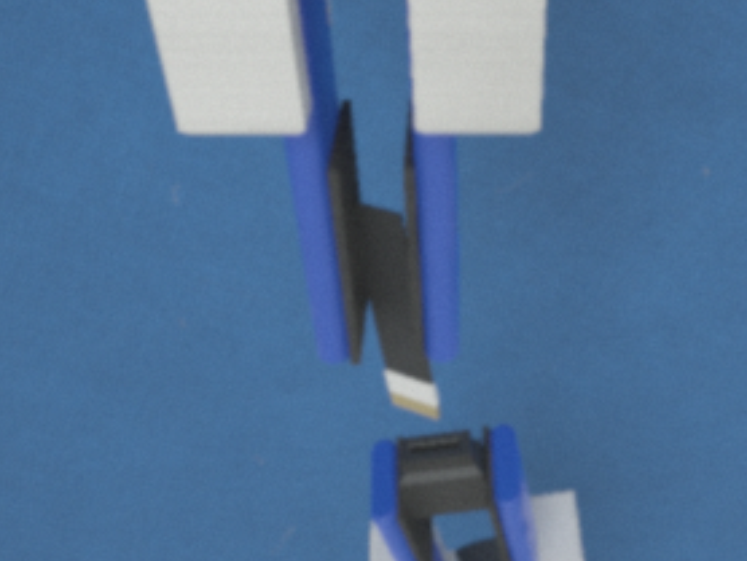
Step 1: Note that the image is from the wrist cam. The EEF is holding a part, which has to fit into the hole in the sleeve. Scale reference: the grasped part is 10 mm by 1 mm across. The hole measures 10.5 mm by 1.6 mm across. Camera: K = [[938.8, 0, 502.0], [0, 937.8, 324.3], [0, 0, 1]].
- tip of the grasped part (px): [416, 409]
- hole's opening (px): [435, 445]
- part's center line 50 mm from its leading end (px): [374, 210]
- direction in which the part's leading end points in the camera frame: [0.06, 0.68, 0.73]
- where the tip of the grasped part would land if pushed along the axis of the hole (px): [433, 456]

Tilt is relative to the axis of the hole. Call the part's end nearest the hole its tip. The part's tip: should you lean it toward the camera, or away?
away

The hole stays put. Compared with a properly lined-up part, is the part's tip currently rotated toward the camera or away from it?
The tip is rotated 4° toward the camera.

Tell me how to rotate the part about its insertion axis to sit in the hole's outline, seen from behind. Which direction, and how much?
Counterclockwise, 29 degrees

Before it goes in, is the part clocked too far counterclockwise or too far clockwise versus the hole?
clockwise

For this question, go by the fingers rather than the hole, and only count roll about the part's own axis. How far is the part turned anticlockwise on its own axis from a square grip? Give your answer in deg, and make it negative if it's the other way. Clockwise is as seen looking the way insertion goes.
-27

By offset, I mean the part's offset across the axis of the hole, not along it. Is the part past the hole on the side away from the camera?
No

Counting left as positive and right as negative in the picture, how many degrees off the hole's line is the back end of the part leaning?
-5°

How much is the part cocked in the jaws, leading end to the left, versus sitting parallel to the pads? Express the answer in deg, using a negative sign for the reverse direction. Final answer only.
-5
